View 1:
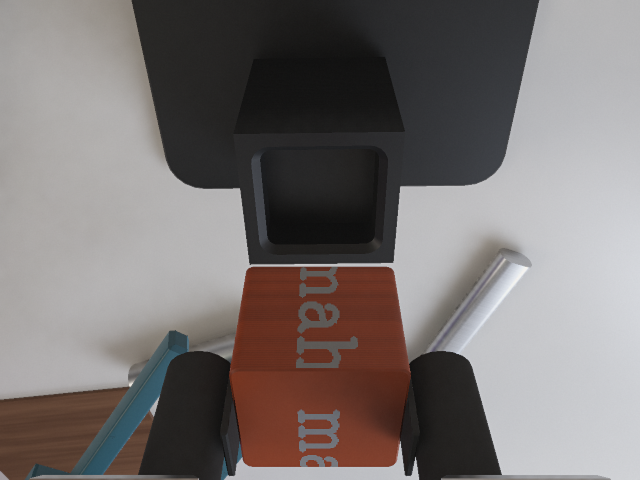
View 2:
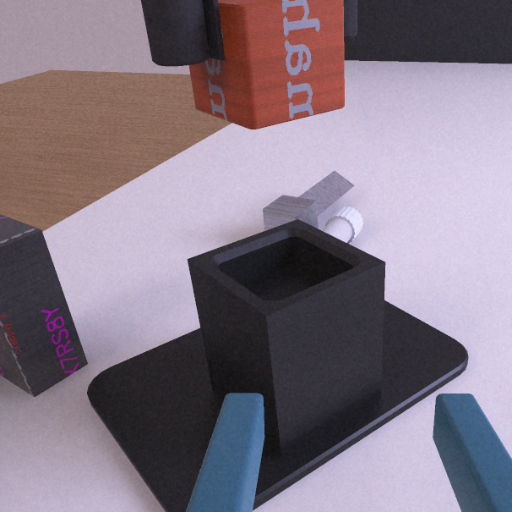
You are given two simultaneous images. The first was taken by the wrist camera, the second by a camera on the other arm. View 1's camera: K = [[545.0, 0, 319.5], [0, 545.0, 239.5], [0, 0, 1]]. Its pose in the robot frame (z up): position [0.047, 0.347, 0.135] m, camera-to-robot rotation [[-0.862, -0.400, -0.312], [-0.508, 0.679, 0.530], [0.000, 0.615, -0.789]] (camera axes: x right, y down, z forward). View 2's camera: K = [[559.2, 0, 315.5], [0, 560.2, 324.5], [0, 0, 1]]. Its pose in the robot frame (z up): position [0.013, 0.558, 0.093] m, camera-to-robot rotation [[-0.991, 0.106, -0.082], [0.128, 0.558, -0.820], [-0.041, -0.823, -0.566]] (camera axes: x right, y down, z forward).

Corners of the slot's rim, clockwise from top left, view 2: (213, 259), (294, 229), (357, 261), (271, 299)
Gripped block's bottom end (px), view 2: (269, 108)
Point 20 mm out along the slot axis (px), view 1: (320, 253)
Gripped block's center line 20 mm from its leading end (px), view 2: (261, 15)
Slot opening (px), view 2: (284, 260)
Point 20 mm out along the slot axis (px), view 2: (278, 193)
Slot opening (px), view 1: (320, 204)
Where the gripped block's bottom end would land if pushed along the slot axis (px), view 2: (282, 259)
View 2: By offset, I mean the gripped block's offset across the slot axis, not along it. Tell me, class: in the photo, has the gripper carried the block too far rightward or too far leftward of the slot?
It has carried it too far leftward.
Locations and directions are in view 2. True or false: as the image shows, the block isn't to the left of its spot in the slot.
False
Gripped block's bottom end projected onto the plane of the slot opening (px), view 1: (320, 200)
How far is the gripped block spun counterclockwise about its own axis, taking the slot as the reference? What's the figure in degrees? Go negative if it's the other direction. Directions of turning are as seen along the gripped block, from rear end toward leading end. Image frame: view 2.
-1
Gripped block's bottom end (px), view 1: (320, 317)
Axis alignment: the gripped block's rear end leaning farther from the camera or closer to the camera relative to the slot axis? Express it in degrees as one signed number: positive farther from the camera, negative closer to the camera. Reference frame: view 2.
0
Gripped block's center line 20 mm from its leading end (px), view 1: (319, 404)
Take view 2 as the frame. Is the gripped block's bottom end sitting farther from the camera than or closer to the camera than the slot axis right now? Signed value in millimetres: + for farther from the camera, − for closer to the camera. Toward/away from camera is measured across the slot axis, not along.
+0.9
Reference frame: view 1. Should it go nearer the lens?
No
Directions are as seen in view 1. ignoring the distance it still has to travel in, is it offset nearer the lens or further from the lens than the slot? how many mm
nearer the lens, 1.1 mm
